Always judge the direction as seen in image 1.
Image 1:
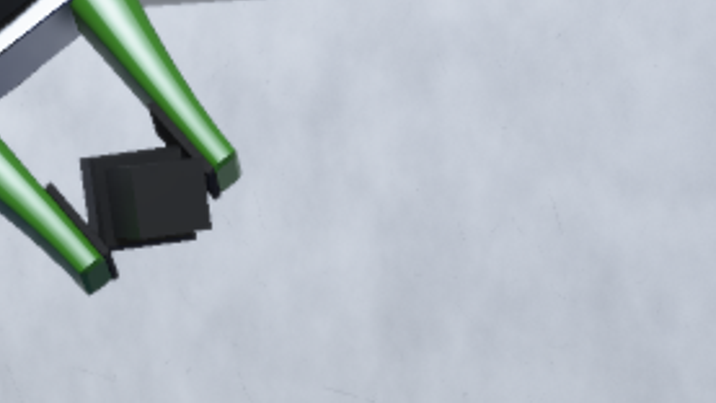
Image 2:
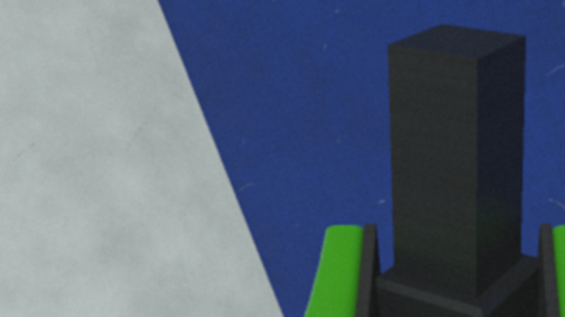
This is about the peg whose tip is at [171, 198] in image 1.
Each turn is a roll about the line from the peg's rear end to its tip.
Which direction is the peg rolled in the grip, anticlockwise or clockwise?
clockwise

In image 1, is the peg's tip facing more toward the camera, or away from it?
toward
